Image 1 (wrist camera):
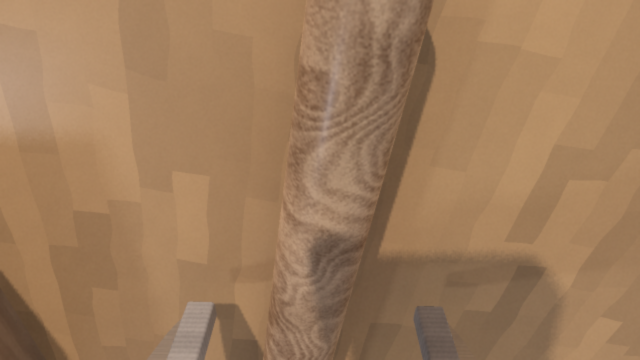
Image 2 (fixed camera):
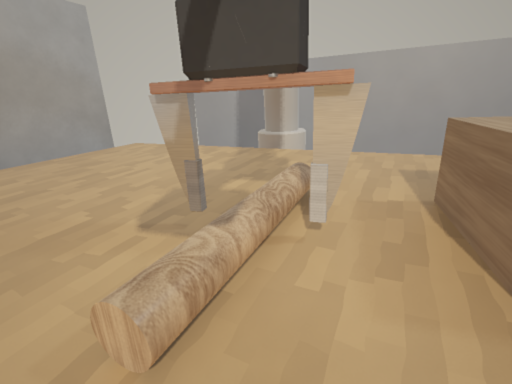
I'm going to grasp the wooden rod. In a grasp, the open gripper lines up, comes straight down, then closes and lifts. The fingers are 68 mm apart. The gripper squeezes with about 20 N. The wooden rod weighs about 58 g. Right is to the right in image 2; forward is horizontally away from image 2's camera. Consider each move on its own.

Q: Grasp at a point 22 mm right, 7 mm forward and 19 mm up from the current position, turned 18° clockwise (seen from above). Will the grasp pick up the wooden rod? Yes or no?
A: No

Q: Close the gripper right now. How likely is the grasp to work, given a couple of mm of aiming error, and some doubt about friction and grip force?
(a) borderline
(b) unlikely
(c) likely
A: c

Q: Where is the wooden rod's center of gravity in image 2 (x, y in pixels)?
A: (253, 218)
